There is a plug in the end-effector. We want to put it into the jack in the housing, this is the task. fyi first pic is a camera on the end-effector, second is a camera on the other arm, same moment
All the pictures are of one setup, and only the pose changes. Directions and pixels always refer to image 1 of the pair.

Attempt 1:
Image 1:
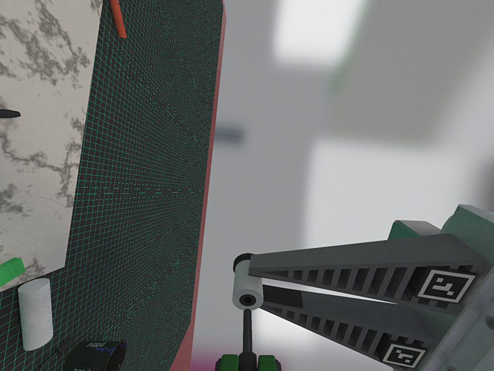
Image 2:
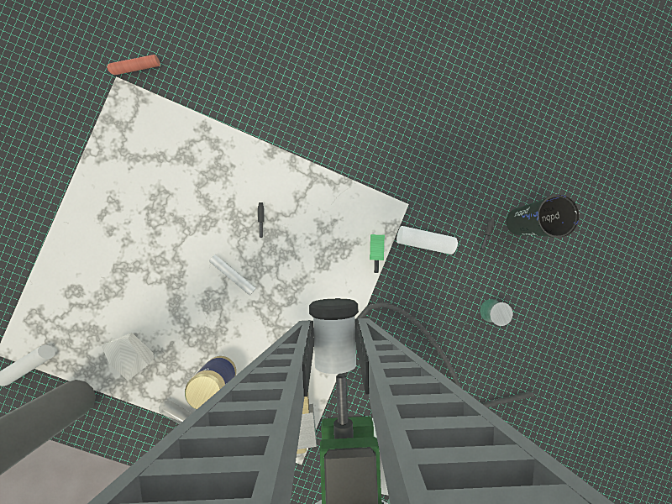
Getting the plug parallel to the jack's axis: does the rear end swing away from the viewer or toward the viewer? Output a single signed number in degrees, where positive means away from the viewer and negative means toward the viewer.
-0.6
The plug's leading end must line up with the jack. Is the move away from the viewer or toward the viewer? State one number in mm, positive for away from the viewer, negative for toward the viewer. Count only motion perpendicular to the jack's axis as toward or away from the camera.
-2
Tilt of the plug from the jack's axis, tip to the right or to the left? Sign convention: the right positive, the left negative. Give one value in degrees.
-1.3
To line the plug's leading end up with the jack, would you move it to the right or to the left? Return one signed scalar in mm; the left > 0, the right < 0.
0
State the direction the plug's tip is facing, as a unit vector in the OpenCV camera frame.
[0.00, -0.38, 0.93]
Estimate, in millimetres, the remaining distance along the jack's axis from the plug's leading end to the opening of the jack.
4 mm

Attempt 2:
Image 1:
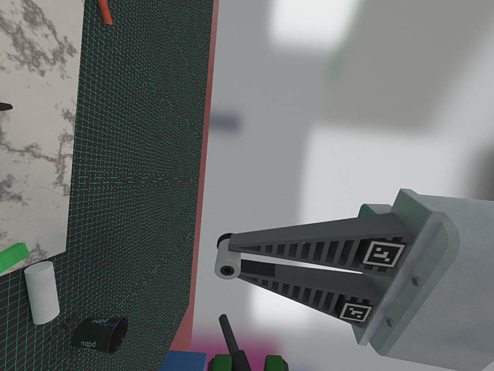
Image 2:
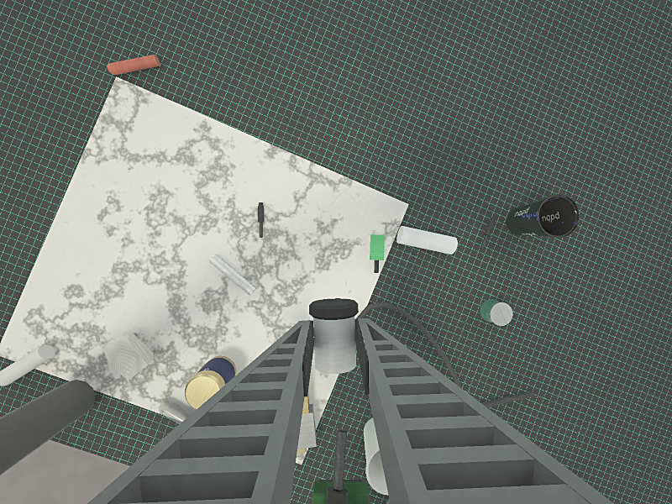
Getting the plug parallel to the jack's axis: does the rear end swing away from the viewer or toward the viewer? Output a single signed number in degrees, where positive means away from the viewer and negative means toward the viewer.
10.6
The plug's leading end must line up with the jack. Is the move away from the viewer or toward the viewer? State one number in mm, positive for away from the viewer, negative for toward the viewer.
-2
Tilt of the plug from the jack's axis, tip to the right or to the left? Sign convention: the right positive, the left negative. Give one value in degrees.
-24.2
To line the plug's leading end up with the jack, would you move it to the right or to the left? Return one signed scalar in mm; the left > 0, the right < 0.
0
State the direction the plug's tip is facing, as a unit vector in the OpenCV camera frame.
[-0.43, -0.28, 0.86]
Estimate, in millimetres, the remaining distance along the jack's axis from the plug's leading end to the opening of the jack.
25 mm

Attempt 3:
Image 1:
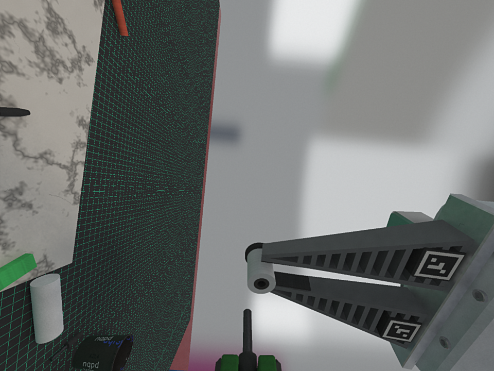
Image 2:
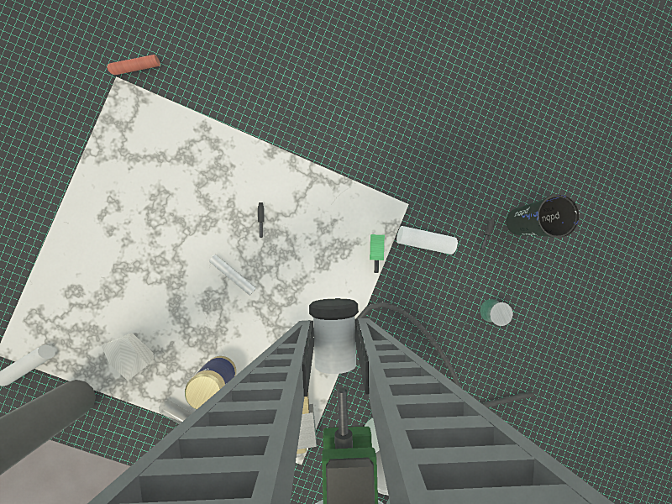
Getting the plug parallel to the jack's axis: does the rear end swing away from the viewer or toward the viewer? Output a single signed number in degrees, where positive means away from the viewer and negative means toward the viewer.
0.0
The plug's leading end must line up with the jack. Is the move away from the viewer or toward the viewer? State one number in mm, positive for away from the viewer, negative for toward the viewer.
-2
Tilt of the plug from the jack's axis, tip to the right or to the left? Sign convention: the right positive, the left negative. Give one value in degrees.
0.0
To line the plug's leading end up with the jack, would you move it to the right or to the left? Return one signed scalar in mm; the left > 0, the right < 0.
-8
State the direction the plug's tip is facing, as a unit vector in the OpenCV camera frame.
[0.00, -0.38, 0.93]
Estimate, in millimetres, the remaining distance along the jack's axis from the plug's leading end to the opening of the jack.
13 mm
